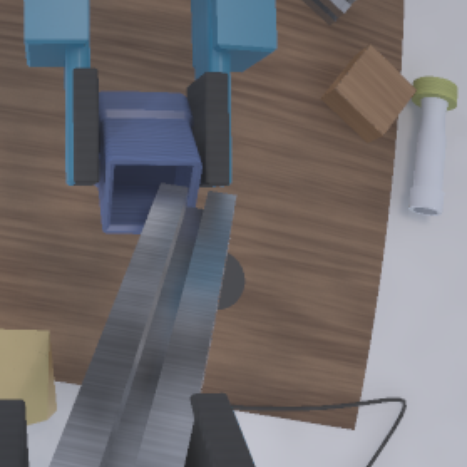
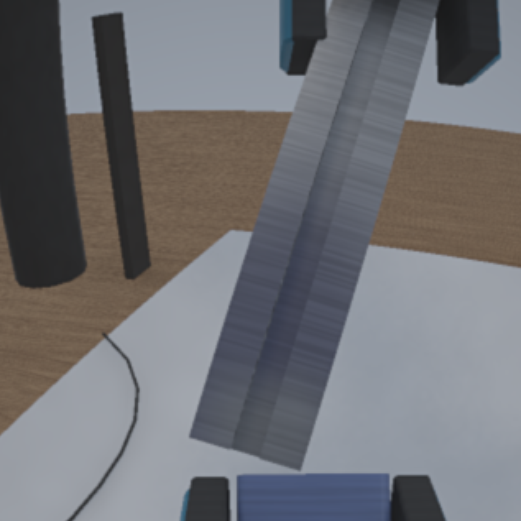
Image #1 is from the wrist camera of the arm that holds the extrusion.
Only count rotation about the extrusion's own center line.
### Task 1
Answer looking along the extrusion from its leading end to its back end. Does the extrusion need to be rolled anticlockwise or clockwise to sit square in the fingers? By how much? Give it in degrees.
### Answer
clockwise, 2°
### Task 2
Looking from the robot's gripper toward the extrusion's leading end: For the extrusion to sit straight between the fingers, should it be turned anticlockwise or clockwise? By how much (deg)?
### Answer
anticlockwise, 2°
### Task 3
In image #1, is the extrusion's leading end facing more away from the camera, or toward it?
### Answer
away
